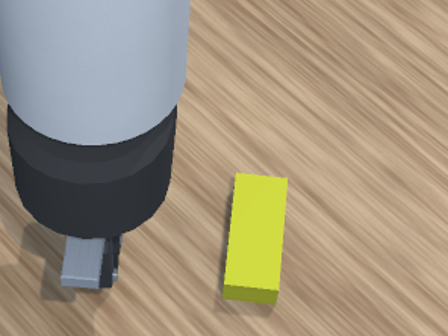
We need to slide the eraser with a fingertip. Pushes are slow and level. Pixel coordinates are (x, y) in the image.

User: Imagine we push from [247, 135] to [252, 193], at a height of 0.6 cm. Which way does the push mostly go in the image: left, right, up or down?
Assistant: down

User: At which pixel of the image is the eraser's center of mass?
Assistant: [255, 237]

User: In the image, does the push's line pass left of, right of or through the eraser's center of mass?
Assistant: Through it

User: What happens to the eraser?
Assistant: It slides along with almost no turn.
